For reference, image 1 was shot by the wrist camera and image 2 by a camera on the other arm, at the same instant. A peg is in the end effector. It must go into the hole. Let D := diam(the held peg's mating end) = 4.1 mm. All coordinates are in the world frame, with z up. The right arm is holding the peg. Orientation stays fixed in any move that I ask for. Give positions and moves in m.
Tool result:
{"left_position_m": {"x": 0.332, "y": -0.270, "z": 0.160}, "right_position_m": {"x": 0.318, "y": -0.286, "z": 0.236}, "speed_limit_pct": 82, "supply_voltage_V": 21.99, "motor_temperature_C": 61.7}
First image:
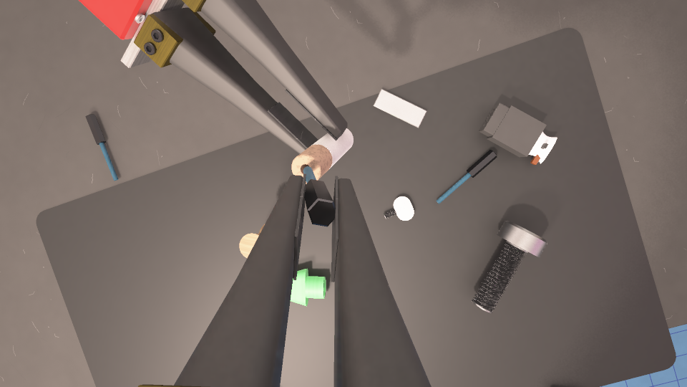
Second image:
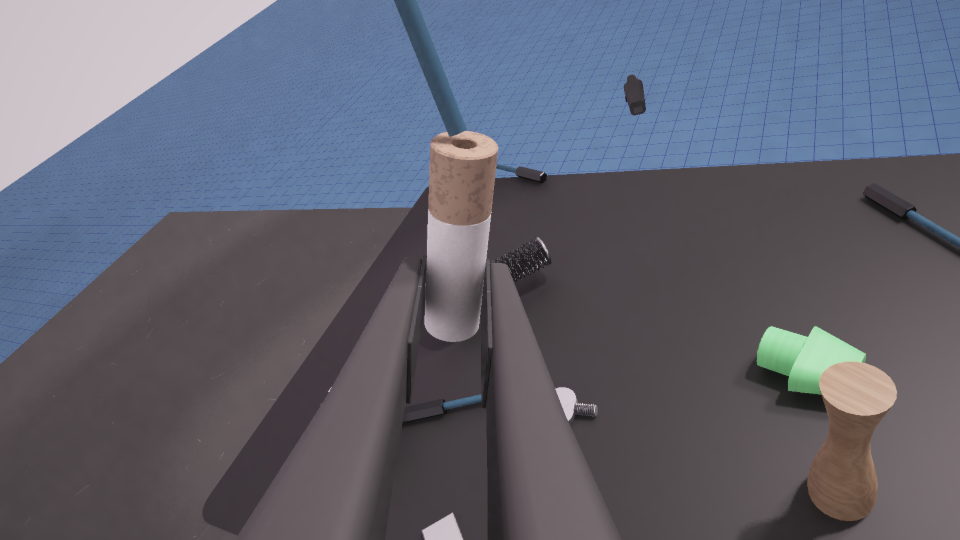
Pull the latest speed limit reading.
82%
